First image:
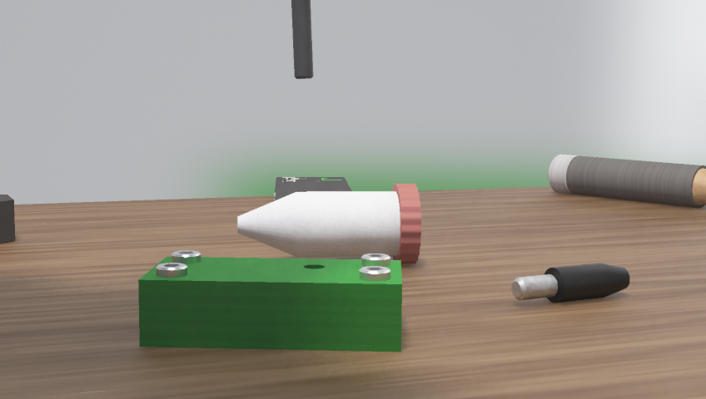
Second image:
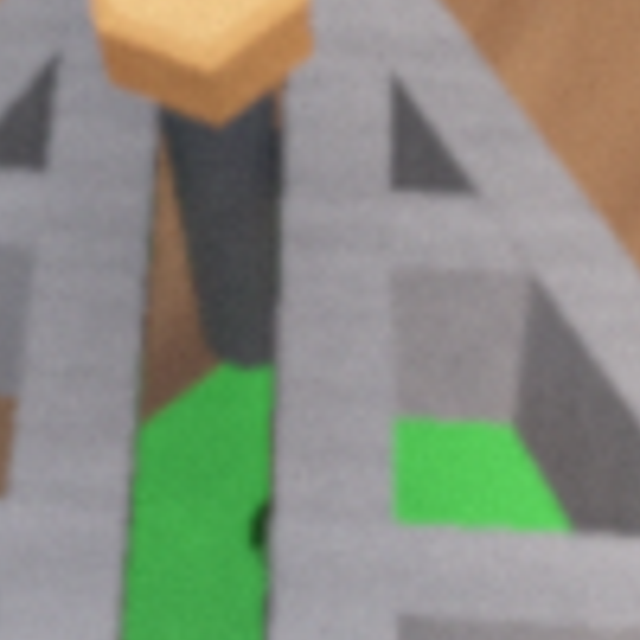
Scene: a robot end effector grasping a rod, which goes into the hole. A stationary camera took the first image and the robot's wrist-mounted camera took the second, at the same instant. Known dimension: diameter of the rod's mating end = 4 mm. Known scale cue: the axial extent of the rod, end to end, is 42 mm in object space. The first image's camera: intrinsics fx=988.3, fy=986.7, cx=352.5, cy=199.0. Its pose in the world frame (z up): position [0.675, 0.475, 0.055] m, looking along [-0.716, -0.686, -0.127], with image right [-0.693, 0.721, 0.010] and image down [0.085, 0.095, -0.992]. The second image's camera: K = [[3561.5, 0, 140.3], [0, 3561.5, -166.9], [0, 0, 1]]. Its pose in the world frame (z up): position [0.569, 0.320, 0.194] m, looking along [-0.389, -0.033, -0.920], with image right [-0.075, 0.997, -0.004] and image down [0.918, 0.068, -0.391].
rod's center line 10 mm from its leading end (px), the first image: (302, 30)
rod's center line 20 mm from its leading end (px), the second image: (227, 172)
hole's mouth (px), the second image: (294, 534)
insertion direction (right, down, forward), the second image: [0.00, 0.39, 0.92]
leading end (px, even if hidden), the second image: (250, 324)
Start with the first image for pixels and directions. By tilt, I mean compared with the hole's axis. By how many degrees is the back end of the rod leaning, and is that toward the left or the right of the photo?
3°, toward the left.
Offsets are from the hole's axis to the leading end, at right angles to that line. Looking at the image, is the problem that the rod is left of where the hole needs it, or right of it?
It's left of it.
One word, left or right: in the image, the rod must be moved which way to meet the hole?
right
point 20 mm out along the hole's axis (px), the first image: (314, 174)
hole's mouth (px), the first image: (314, 266)
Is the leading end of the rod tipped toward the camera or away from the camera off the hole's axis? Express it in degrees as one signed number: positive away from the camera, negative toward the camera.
-3
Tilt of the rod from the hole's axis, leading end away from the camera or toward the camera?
toward
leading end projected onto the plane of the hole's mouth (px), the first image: (303, 264)
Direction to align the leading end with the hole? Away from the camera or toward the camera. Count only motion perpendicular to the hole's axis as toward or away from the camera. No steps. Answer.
toward
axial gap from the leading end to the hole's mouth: 40.1 mm
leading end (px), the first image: (303, 78)
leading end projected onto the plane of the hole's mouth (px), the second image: (230, 532)
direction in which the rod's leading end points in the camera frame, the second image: [0.07, 0.40, 0.92]
